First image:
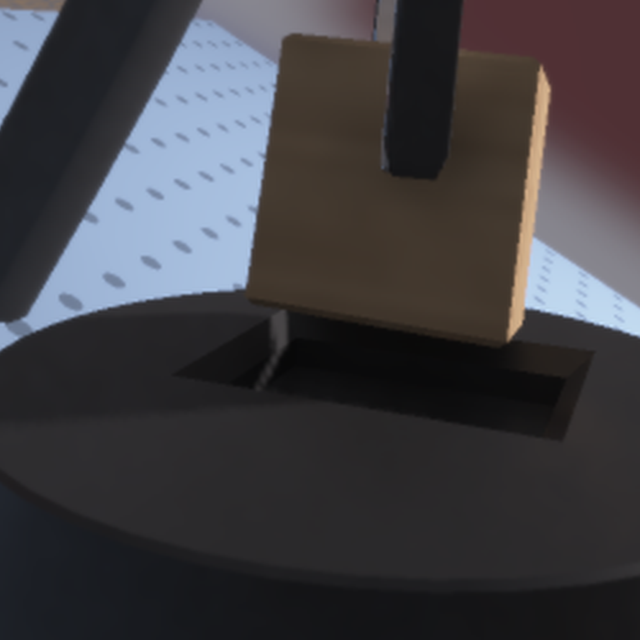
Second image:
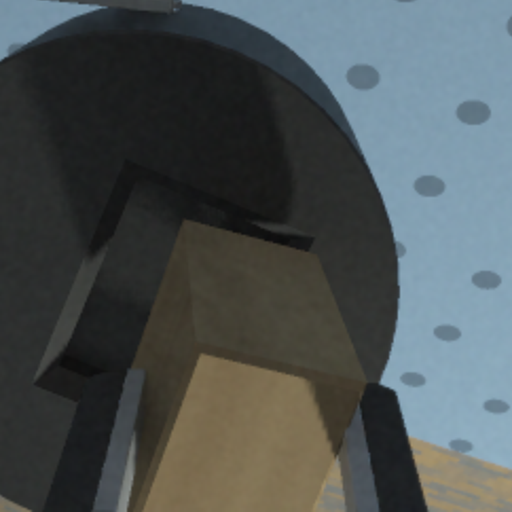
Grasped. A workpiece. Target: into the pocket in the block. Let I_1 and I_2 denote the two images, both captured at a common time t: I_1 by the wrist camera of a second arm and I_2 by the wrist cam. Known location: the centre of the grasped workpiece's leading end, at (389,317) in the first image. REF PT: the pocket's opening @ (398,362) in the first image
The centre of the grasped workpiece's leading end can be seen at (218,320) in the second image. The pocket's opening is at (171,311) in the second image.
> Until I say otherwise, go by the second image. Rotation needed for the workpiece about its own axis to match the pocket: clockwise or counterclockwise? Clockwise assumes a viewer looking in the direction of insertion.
clockwise
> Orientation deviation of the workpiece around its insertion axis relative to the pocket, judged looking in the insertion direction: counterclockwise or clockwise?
counterclockwise
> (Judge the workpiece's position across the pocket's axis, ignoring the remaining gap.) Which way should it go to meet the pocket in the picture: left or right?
Left
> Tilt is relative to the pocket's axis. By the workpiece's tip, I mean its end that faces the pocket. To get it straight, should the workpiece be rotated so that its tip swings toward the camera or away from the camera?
Away from the camera
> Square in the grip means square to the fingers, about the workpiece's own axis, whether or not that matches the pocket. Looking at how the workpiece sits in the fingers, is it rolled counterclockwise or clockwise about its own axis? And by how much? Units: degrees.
clockwise, 18 deg
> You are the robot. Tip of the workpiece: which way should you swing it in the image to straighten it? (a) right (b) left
a
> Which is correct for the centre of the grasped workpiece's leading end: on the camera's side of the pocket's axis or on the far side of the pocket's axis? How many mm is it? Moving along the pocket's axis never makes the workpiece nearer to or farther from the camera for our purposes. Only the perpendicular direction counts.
camera's side, 0.9 mm
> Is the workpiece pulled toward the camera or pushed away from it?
pulled
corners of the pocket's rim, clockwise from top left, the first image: (207,371), (297,315), (568,354), (536,426)
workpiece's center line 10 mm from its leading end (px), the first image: (405,198)
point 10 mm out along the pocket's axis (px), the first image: (405,236)
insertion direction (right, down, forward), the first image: [-0.05, 1.00, 0.02]
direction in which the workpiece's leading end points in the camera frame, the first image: [-0.14, 0.98, -0.11]
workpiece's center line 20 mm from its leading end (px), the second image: (239,456)
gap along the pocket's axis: 2.1 mm
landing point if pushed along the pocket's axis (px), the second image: (219,310)
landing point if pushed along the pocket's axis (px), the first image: (388,342)
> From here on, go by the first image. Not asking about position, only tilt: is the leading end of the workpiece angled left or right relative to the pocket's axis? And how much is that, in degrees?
left, 5 deg
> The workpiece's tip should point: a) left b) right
b
